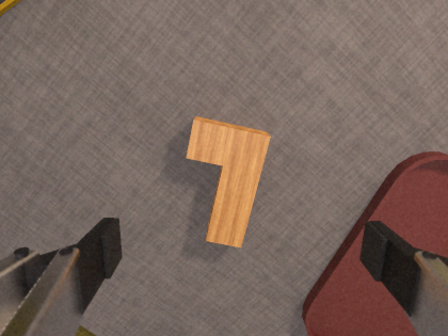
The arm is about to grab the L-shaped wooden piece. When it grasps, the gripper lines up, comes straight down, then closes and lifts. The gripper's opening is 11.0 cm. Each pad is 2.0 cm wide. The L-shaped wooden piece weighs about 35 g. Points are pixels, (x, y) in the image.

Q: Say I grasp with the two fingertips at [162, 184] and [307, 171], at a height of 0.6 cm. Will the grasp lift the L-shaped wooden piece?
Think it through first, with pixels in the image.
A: Way in: clear.
The fingers overlap it by 1.3 cm from their tips.
Width at the pads: 3.3 cm
Once gripped, the pads press on it head-on.
Weight: about 35 g
Center of mass: [230, 176], 0.5 cm horizontally from the middle of where it's gripped
The pads can hold that.
Answer: Yes.
